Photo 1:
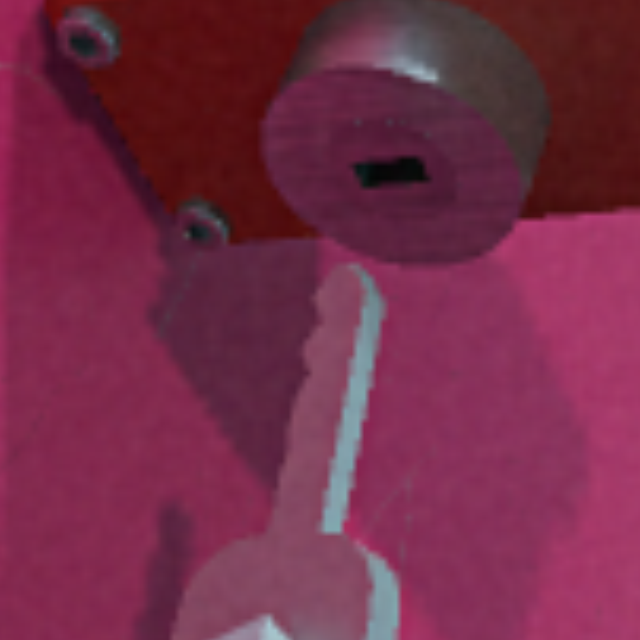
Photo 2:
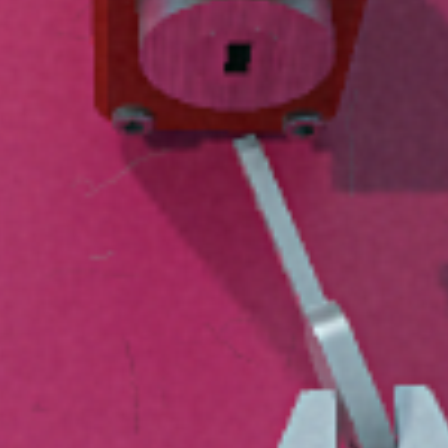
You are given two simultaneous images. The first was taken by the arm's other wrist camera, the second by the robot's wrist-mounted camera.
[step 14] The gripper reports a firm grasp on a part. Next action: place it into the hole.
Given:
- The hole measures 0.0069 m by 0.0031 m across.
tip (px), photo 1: (352, 270)
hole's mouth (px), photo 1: (390, 171)
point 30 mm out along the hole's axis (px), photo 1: (287, 424)
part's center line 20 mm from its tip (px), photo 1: (310, 482)
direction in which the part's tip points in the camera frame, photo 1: [0.17, -0.95, 0.28]
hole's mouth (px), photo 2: (238, 57)
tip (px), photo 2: (244, 141)
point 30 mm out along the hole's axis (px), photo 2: (251, 271)
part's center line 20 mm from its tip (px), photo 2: (302, 282)
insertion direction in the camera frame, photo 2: [-0.11, -0.92, 0.38]
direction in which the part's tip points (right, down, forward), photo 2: [-0.39, -0.88, 0.28]
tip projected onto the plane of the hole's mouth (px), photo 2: (238, 57)
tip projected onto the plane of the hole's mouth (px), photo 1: (391, 172)
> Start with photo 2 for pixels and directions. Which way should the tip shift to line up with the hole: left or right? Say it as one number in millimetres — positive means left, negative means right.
0.1
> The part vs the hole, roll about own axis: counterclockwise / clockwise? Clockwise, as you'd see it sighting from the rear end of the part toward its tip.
counterclockwise
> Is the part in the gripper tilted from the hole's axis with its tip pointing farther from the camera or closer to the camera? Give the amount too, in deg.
3° closer
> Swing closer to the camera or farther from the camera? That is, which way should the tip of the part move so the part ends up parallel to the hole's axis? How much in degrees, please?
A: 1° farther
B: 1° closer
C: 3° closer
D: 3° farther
D
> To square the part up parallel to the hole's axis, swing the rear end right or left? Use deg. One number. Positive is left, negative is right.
17
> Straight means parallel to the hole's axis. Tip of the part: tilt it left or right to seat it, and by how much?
Right by 17°
